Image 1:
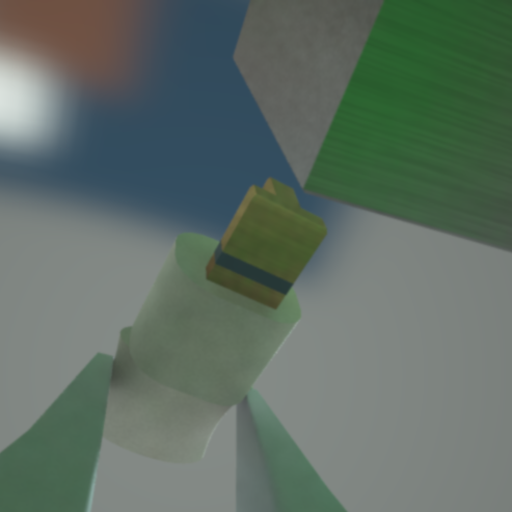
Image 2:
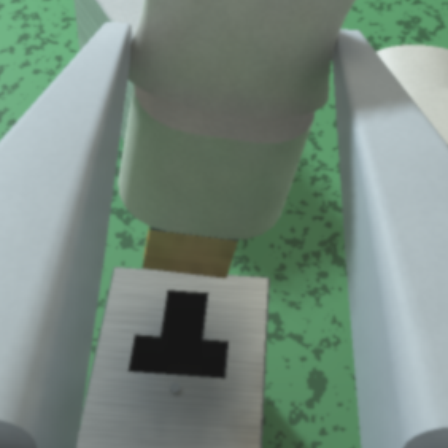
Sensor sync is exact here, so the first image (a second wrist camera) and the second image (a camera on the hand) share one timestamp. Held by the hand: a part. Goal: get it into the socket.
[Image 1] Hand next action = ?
Tilt the part's rear end 9° right and 3° to the far side, pivoting on its tip. Twist it 3° clockwise, as seen from its rear end. Move the part 2.9 mm right and 8.1 mm to the near side. Then push it straight in.

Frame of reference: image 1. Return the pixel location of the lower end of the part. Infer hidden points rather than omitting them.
(286, 196)

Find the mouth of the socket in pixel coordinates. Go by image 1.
(339, 111)

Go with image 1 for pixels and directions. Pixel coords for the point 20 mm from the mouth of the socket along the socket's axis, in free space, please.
(293, 219)

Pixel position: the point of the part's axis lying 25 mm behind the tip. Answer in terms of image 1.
(227, 294)

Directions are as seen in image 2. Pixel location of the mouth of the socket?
(182, 331)

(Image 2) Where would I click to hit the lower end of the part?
(186, 240)

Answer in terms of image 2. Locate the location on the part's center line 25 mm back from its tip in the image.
(207, 158)

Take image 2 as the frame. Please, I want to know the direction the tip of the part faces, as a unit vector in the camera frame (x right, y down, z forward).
[-0.20, 0.76, 0.62]

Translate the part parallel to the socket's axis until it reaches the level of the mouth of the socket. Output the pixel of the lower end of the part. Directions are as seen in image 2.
(187, 296)

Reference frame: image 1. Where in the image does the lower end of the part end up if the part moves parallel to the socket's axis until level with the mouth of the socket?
(327, 98)

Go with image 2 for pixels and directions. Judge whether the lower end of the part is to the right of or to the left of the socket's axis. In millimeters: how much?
right, 1.2 mm

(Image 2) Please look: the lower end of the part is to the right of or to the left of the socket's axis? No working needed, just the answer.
right
